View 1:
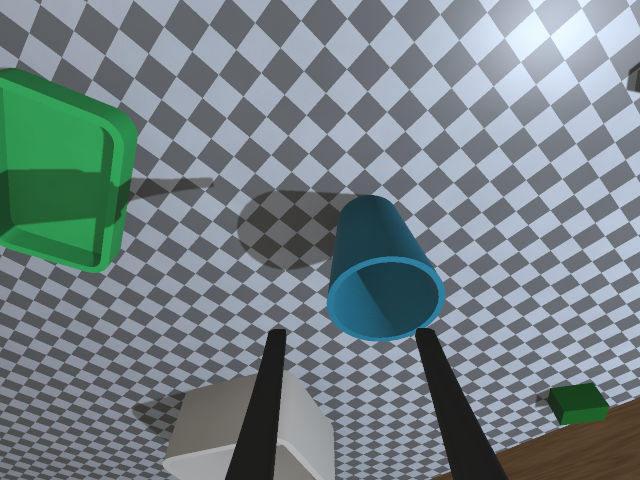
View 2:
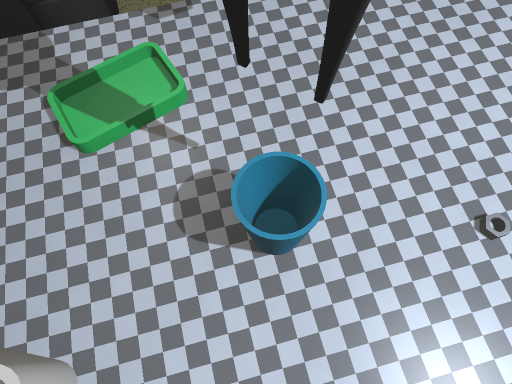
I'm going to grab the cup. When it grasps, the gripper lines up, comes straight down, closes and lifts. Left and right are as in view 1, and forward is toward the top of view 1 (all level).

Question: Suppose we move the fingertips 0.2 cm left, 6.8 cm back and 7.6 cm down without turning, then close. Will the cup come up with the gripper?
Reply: No.
